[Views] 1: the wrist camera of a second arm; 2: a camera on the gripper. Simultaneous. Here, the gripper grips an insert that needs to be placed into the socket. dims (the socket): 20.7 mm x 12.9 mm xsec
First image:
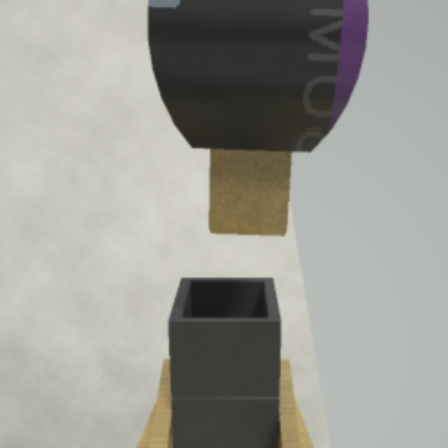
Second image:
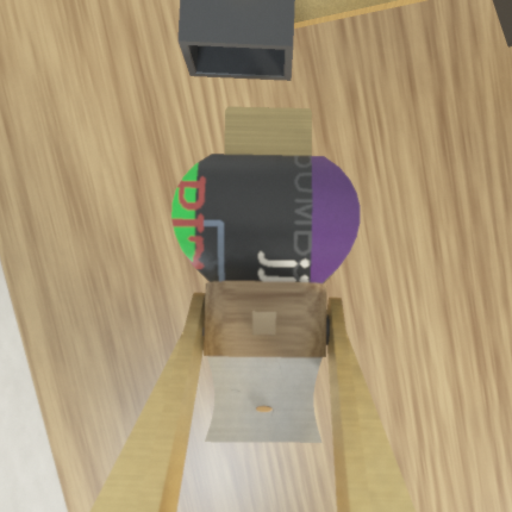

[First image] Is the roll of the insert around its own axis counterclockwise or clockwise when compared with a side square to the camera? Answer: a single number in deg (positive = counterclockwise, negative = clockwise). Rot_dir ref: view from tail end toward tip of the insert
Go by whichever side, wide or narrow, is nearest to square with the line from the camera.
1
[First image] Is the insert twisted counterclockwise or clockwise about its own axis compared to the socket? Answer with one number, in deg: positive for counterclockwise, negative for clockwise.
0
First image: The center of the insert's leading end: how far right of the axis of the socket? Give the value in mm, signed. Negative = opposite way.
3.2
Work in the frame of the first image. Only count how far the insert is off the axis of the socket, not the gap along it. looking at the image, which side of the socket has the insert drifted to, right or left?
right
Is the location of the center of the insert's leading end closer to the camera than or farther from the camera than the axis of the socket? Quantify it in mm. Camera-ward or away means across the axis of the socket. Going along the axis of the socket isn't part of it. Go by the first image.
7.5 mm closer
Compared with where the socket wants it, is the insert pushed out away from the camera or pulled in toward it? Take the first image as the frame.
Pulled in
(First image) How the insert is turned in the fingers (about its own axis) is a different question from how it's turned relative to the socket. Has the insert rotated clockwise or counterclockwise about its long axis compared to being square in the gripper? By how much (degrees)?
0 degrees
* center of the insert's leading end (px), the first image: (246, 221)
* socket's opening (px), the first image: (226, 297)
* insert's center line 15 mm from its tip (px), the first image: (251, 111)
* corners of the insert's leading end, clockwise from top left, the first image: (214, 209), (277, 211), (284, 236), (210, 233)
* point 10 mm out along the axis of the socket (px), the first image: (225, 235)
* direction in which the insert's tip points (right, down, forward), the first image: [-0.03, 0.92, 0.38]
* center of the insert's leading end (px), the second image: (269, 117)
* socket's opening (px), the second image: (238, 62)
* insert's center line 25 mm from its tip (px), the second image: (267, 229)
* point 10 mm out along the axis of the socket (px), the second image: (236, 105)
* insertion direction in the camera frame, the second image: [0.03, -1.00, 0.07]
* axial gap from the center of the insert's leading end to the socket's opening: 13.6 mm
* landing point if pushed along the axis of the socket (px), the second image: (271, 56)
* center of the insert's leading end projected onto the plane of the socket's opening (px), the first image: (246, 311)
